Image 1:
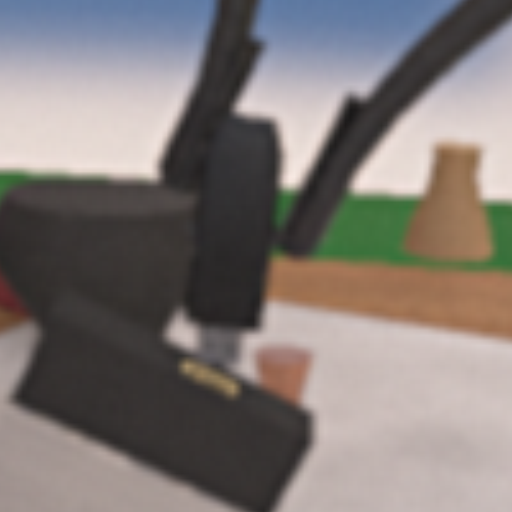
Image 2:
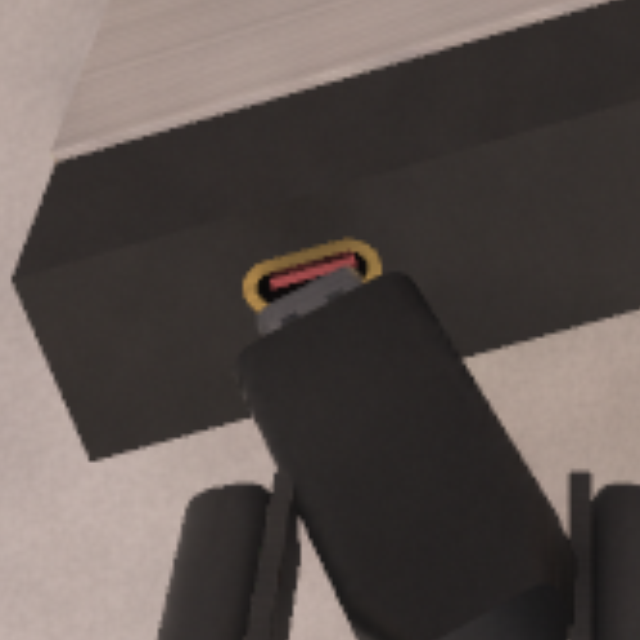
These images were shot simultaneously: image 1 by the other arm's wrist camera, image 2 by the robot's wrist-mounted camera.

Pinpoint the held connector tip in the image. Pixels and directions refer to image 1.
[217, 363]
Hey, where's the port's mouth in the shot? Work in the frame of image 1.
[209, 377]
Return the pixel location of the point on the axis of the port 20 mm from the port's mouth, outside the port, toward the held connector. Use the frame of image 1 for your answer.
[260, 280]
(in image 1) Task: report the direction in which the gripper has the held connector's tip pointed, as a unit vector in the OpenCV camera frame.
[-0.13, 0.94, 0.31]
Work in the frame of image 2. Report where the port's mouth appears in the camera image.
[312, 278]
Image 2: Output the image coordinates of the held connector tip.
[307, 298]
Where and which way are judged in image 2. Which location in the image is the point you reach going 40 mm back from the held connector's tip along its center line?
[477, 614]
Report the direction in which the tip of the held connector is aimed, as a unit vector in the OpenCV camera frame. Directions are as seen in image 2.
[-0.34, -0.30, 0.89]
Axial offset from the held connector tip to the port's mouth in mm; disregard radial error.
3 mm
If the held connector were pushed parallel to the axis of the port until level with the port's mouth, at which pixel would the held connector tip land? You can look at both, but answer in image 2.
[311, 277]
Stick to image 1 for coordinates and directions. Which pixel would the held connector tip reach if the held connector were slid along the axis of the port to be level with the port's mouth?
[210, 377]
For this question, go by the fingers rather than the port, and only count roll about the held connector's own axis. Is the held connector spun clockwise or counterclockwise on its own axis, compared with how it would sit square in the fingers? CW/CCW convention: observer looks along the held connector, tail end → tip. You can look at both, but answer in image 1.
counterclockwise
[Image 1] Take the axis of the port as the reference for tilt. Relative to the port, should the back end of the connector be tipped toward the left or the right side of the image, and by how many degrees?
Toward the right side, 20.1 degrees
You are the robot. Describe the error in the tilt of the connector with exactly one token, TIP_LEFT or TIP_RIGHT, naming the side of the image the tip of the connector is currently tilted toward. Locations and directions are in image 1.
TIP_RIGHT
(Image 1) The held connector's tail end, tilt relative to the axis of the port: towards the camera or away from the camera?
away
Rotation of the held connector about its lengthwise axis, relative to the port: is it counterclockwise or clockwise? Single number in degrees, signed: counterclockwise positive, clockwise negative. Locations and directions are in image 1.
2.7
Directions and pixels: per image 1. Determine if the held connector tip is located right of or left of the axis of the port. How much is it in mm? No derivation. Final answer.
0 mm
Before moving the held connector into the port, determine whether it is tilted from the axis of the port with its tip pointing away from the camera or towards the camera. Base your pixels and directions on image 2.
away
